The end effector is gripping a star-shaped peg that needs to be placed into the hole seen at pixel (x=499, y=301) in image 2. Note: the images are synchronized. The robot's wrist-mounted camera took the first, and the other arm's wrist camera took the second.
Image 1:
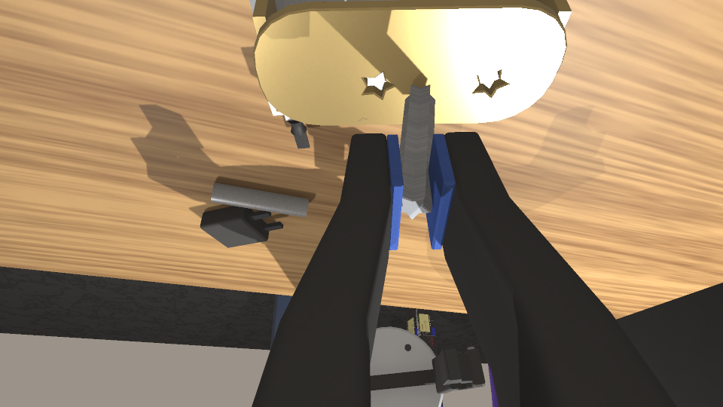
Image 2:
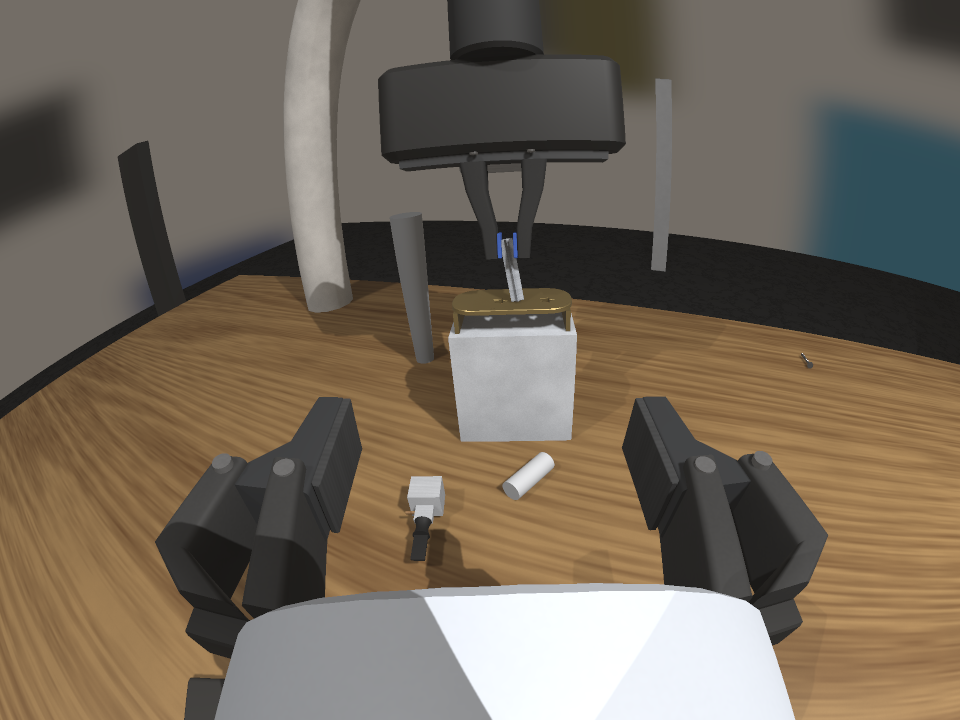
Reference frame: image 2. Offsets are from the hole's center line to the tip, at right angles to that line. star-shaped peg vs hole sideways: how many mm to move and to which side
12 mm, left
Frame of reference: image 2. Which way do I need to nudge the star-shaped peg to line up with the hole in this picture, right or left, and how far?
Left, 12 mm
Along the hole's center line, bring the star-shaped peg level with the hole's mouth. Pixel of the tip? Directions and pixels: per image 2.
[517, 301]
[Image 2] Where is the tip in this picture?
[517, 300]
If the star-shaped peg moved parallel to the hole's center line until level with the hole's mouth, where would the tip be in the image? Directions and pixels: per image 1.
[419, 91]
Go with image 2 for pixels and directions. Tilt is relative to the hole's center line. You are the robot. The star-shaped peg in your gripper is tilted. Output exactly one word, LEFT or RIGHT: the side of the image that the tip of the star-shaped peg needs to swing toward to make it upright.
LEFT
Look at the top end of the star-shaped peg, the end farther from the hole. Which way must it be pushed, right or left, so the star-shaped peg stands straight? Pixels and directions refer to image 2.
Right
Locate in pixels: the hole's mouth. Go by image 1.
[377, 86]
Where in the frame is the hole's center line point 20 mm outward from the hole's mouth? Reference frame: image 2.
[498, 272]
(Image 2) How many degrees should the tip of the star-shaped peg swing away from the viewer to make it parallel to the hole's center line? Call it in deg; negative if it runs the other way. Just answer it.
+8
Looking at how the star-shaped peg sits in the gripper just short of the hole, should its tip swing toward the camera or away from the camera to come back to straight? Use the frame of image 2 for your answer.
Its tip should swing 8° away from the camera.
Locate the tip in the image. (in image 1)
[420, 94]
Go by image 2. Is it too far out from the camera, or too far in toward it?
Too far in toward the camera, 3 mm.
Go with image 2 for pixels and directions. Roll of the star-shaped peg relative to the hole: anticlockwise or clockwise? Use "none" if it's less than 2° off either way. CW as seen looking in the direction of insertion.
clockwise
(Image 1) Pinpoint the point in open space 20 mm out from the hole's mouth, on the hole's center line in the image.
[379, 143]
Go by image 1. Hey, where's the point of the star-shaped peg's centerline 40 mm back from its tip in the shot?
[412, 206]
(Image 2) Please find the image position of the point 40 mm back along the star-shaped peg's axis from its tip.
[506, 239]
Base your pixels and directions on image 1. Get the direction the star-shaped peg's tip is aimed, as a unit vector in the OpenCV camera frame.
[0.14, -0.75, 0.64]
